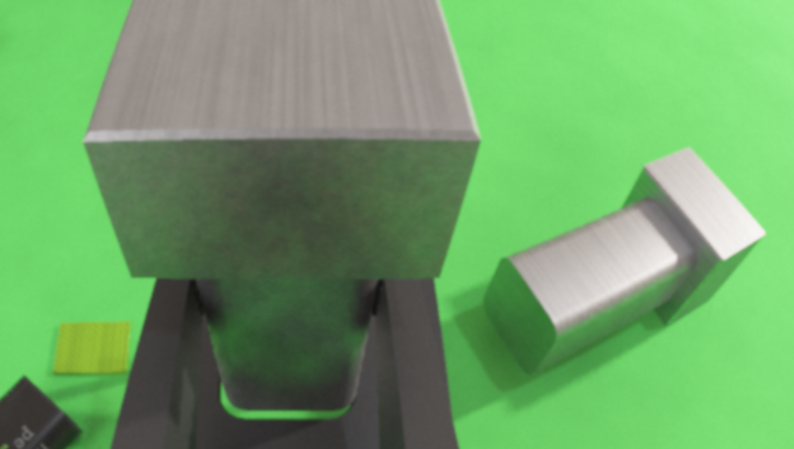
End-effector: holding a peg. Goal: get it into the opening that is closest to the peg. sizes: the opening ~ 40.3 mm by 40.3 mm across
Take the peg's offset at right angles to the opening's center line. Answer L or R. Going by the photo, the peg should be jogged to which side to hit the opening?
L
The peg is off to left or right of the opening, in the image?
Right
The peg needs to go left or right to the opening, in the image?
Left
